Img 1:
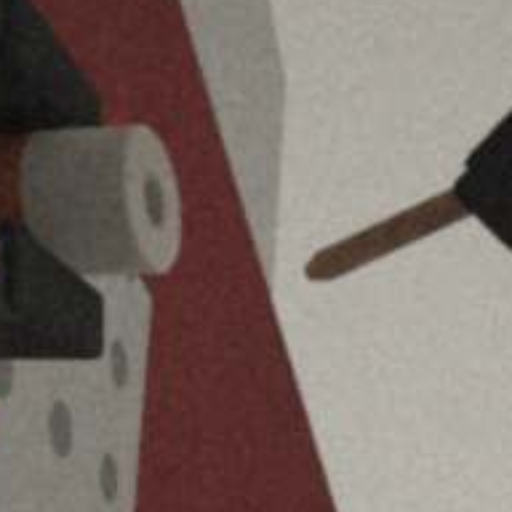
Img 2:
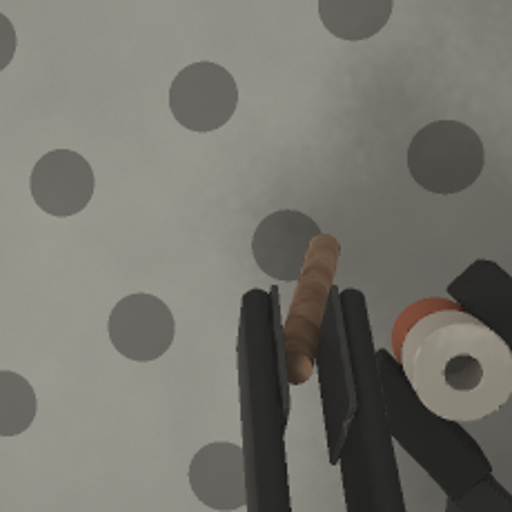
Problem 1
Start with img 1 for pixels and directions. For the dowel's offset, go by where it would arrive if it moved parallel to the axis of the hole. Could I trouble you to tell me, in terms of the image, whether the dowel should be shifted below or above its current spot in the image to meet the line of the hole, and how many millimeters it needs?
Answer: Above, 9.9 mm

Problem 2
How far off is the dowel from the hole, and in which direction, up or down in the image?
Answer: 9.9 mm down

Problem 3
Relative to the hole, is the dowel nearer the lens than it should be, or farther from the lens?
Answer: Farther

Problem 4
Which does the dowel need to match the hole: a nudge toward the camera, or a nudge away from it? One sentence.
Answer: It needs a nudge toward the camera.

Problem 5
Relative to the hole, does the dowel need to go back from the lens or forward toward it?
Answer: Forward toward the lens, 30.0 mm.

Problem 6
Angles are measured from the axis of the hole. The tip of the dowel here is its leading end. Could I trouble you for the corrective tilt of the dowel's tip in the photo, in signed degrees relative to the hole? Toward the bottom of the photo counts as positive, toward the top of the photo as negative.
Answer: -21°

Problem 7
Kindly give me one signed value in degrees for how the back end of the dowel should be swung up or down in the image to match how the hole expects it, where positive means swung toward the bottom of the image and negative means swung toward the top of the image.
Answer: +21°
